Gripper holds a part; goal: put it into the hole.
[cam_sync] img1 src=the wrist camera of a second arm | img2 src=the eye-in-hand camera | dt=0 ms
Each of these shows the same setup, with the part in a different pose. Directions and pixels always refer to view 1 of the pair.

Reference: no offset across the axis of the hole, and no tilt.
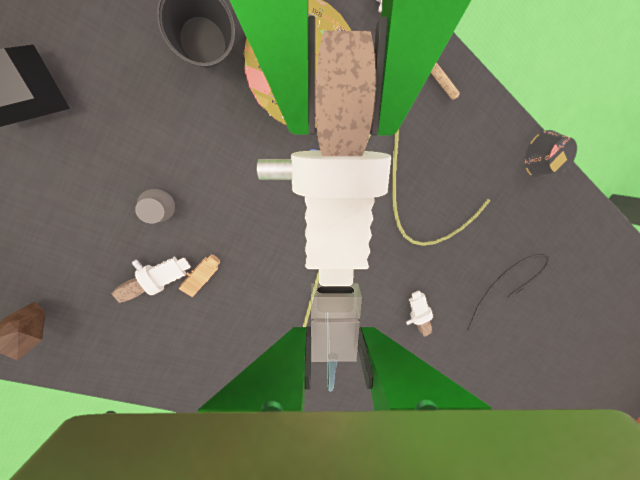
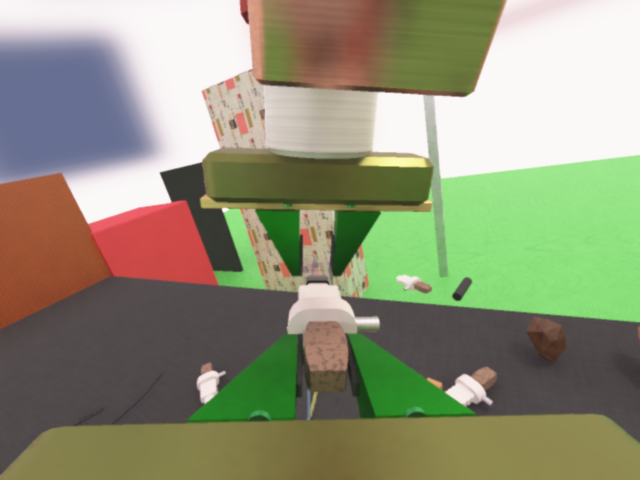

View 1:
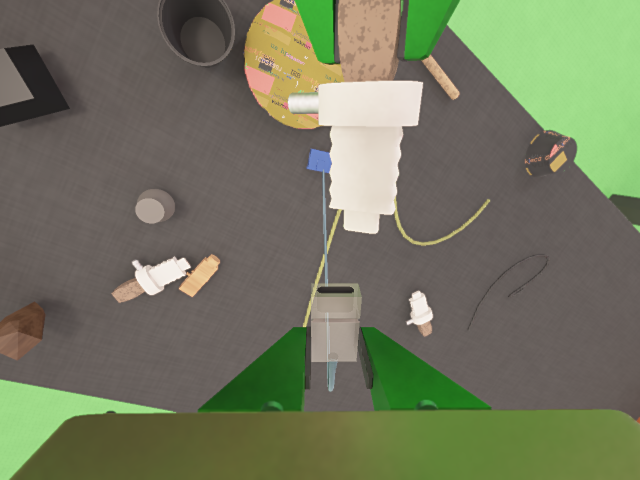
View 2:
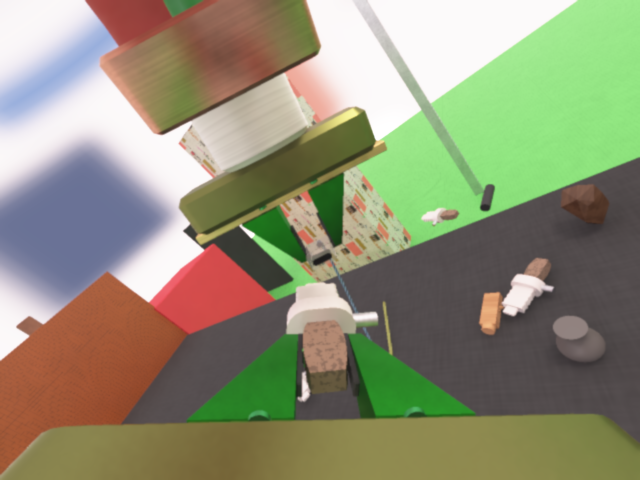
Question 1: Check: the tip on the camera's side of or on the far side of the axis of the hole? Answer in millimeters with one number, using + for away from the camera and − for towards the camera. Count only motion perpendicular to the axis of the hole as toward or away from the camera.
5.7
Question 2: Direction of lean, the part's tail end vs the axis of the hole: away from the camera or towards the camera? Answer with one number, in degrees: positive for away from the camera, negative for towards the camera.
-1
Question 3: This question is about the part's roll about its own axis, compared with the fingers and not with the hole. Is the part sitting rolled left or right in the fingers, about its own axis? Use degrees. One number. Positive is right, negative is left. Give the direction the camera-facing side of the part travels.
5
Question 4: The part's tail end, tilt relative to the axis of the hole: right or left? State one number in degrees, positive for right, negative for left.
-1
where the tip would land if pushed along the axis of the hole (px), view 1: [356, 282]

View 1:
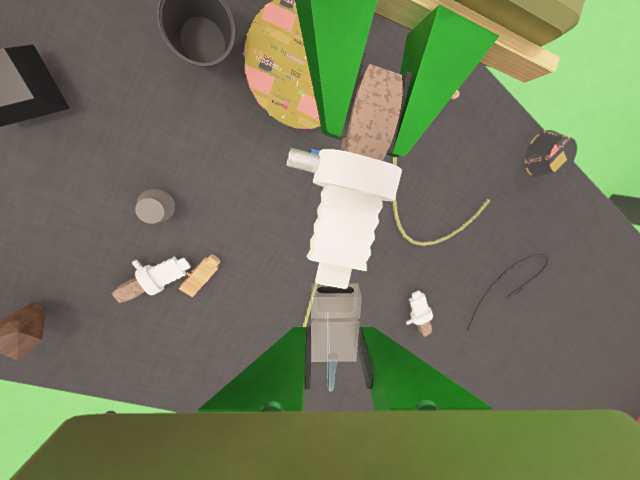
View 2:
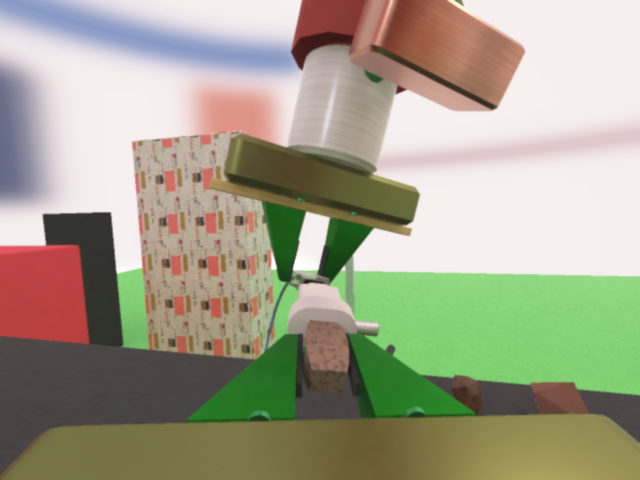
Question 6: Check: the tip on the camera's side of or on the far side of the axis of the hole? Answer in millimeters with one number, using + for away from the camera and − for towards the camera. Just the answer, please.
0.3
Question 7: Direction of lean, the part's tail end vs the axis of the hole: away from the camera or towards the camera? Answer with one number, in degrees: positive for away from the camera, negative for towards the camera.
19
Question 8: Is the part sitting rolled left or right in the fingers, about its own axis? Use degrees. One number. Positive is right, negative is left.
-6
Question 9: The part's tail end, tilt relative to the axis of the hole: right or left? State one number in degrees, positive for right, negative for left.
11
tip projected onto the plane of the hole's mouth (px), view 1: [331, 289]
